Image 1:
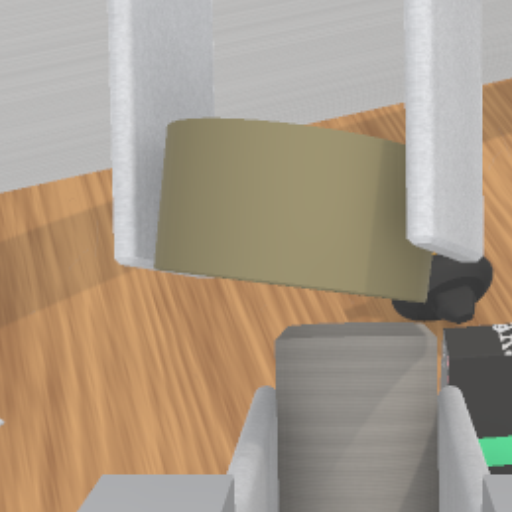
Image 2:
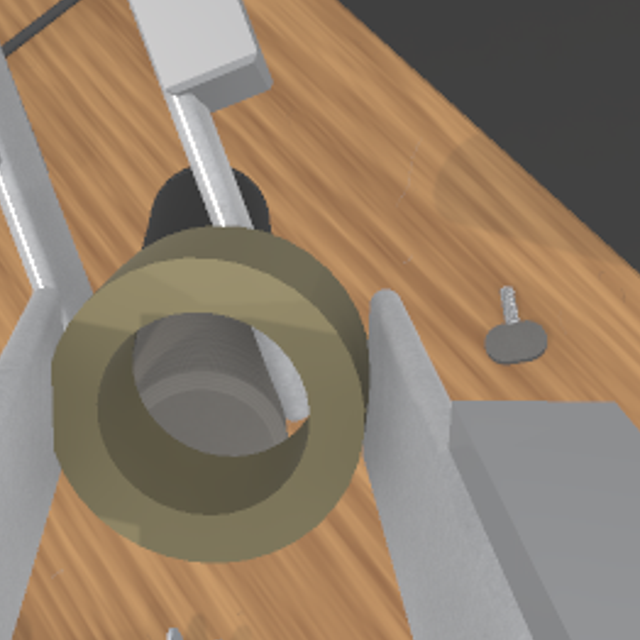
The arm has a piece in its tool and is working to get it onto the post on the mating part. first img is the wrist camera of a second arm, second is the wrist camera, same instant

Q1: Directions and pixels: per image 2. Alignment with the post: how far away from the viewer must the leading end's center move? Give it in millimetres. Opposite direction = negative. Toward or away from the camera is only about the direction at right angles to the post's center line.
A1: 15

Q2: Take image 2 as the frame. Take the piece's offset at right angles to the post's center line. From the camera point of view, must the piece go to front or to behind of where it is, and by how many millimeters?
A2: To behind, 15 mm

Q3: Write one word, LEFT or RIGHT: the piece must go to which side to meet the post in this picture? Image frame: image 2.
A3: LEFT
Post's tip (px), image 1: (355, 325)
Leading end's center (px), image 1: (291, 286)
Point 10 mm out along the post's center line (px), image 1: (354, 258)
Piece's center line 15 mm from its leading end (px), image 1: (303, 175)
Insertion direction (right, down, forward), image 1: [0.02, 1.00, 0.06]
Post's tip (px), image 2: (201, 459)
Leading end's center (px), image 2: (226, 366)
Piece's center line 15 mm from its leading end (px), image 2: (207, 405)
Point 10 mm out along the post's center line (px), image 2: (200, 489)
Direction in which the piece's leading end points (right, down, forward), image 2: [0.16, -0.28, 0.95]
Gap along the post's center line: 5 mm
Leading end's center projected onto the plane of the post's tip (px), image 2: (226, 354)
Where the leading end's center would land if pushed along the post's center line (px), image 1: (292, 322)

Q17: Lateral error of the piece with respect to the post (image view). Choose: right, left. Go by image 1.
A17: Left

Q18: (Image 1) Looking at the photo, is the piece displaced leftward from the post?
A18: Yes

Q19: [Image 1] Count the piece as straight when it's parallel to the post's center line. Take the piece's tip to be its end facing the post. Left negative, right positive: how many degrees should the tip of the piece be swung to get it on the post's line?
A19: 8°
